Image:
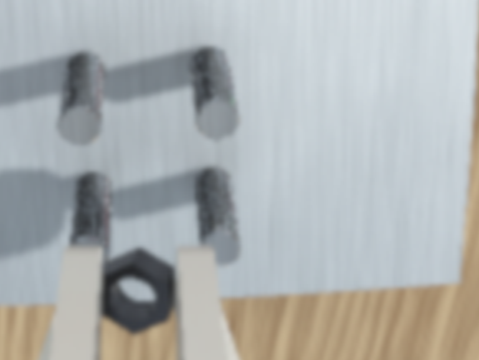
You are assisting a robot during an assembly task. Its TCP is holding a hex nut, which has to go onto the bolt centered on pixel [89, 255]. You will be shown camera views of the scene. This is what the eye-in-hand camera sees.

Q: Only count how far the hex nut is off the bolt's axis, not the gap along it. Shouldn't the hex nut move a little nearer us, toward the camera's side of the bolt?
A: No
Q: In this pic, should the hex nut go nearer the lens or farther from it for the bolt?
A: Farther
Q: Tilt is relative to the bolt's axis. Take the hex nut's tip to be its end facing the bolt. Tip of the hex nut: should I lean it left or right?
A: Left.
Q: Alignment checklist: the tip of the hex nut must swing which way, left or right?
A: left
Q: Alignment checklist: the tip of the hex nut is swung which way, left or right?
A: right
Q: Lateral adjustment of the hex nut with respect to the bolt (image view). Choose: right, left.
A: Left
